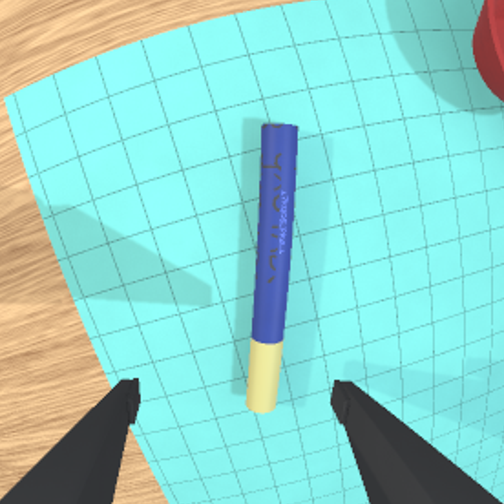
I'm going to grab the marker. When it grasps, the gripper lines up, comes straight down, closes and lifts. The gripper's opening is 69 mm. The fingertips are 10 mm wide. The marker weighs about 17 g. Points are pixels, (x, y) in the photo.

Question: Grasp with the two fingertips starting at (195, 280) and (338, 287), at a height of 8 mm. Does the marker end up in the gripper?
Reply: Yes
